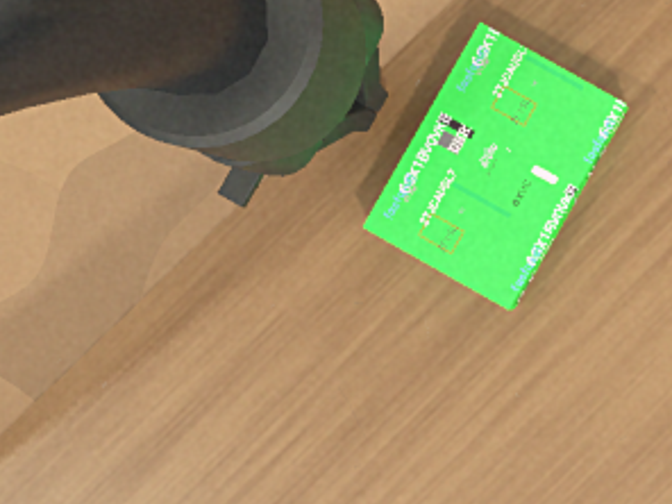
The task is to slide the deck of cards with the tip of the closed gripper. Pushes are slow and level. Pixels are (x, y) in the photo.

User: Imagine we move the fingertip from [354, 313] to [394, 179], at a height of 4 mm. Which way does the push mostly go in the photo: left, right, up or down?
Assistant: up

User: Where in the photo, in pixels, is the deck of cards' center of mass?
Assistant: [497, 167]

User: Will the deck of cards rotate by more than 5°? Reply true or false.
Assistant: true
